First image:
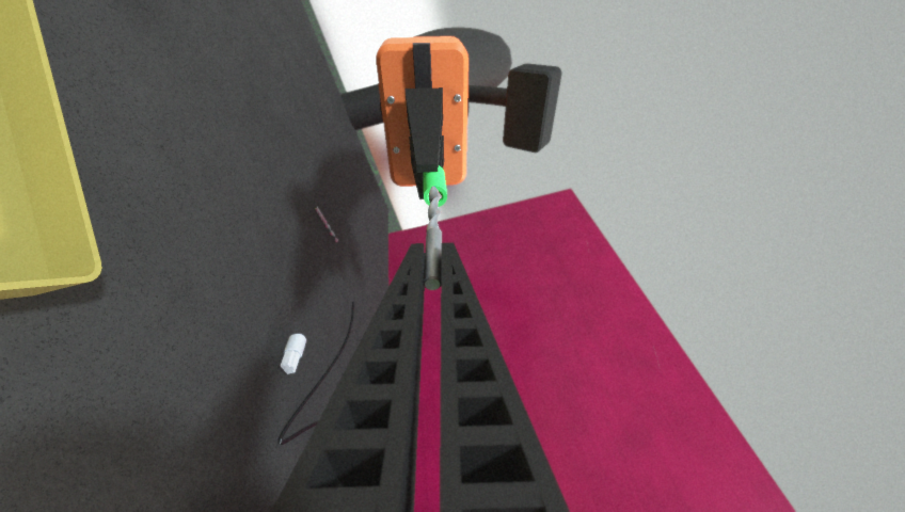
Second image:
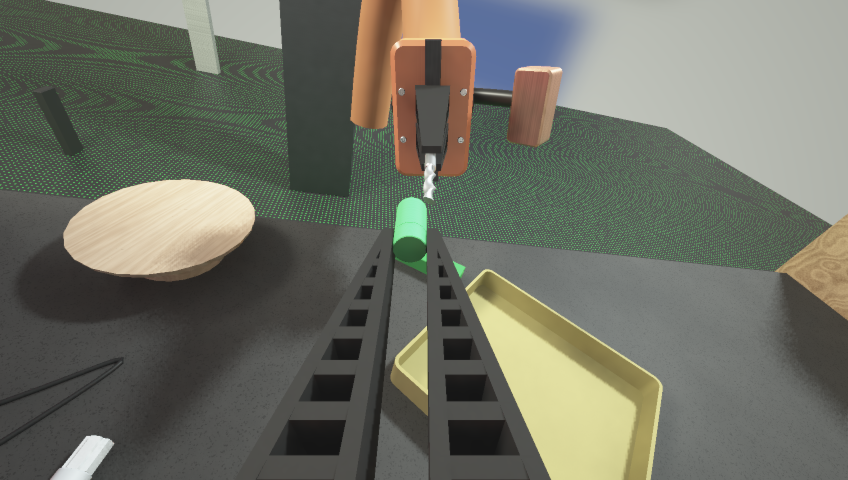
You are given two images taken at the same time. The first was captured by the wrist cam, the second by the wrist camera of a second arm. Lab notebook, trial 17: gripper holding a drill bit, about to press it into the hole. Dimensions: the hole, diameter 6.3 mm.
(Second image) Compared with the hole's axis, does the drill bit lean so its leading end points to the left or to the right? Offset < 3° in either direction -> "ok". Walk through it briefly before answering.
Leading end at (429, 200)
50 mm back along its center line: (430, 156)
If it were straight, that would be at (428, 152)
The difference has a component of 2.5 px to the right
At about 1.91 px/mm, that's 2.5 / 1.91 = 1.3 mm
Its tail end leans asin(1.3 / 50) = 1° that way, so its leading end points to the left
Answer: ok
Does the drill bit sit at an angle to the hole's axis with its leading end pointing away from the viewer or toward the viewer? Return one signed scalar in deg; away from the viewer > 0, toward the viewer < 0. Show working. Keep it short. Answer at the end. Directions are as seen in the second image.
Leading end at (429, 200)
50 mm back along its center line: (430, 156)
If it were straight, that would be at (428, 152)
The difference has a component of 4.4 px away from the viewer
At about 1.83 px/mm, that's 4.4 / 1.83 = 2.4 mm
Its tail end leans asin(2.4 / 50) = 3° that way, so its leading end points toward the viewer
Answer: -3
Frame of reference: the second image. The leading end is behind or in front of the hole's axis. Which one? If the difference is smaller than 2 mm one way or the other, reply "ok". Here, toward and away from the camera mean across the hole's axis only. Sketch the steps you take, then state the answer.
The second image: leading end at (429, 200), hole at (411, 210)
The first image: leading end at (435, 191), hole at (435, 197)
Let g be the gap along the axis, d the offset away from the second image's camera, and s the offset to the right in the second image
s ≈ 6.7 mm
In the second image it looks 4.2 mm out along the axis: 0.53 g - 0.85 d + 0.04 s = 4.2
In the first image it looks 0.2 mm across the axis (right is positive): -1.0 d + 0.01 s = 0.2
Solving: g = 7.2 mm, d = -0.1 mm
Answer: ok
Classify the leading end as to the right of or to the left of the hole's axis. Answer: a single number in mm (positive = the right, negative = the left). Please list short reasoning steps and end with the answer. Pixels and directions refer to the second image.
Leading end at (429, 200), hole at (411, 210)
Gap along the axis ≈ 7.1 mm
Pushed straight in, it lands at (429, 210)
Its miss has a component of 17.6 px to the right
Scale that way ≈ 2.63 px/mm
Offset = 17.6 / 2.63 = 6.7 mm
Answer: 6.7
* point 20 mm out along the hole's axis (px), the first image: (437, 220)
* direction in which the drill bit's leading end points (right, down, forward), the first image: [-0.02, -0.60, 0.80]
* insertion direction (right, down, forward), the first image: [-0.07, -0.62, 0.78]
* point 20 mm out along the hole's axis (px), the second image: (413, 185)
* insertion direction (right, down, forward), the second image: [0.00, 0.60, -0.80]
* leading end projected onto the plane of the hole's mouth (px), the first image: (434, 183)
